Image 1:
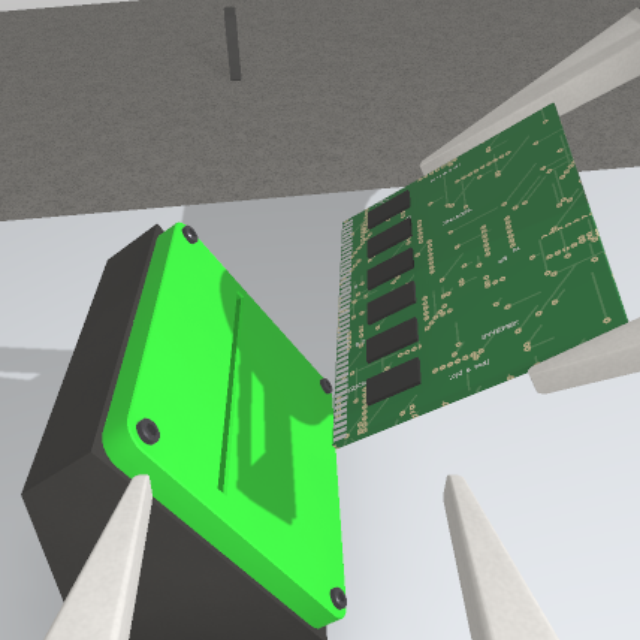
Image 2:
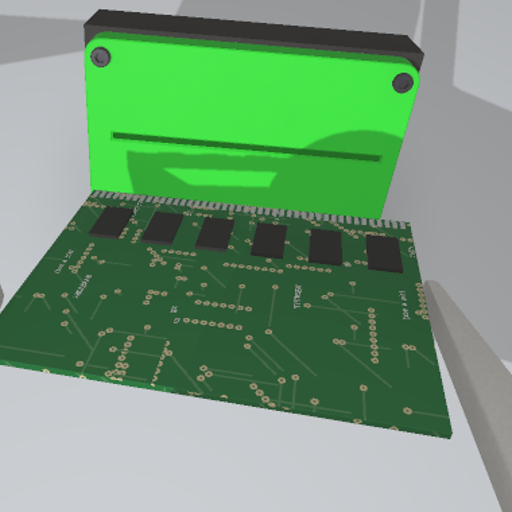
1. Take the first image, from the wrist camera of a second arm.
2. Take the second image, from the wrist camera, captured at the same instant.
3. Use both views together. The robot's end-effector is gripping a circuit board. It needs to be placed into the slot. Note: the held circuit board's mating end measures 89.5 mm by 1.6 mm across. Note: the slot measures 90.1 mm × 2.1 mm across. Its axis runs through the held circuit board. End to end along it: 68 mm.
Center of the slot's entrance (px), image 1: (232, 377)
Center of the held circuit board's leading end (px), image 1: (339, 320)
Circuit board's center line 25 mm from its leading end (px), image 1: (420, 279)
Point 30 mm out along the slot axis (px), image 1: (318, 325)
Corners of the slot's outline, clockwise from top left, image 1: (238, 295), (242, 299), (225, 487), (220, 482)
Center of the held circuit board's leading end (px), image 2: (244, 207)
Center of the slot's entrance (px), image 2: (245, 148)
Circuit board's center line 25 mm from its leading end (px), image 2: (230, 258)
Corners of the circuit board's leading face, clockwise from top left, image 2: (101, 190), (401, 221), (400, 226), (101, 194)
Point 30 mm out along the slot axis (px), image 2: (246, 192)
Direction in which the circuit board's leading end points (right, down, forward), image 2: [0.20, -0.54, 0.82]
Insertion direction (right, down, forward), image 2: [0.06, -0.55, 0.83]
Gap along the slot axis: 35.8 mm
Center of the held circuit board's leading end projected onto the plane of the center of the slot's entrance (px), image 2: (244, 152)
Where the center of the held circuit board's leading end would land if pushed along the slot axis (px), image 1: (236, 381)
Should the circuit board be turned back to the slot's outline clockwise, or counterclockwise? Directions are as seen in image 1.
clockwise
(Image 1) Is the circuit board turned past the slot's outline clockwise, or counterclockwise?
counterclockwise
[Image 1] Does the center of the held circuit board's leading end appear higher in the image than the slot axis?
No
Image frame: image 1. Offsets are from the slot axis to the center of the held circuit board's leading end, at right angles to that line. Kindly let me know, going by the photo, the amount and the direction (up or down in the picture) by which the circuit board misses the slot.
Down, 1.6 mm
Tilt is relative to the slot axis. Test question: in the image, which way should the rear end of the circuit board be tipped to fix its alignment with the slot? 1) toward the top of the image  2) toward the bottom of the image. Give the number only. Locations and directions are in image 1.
1
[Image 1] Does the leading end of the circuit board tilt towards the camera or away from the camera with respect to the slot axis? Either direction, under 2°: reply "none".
Away
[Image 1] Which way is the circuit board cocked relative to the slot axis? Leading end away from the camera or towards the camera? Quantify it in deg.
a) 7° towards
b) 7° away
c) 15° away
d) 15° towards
b
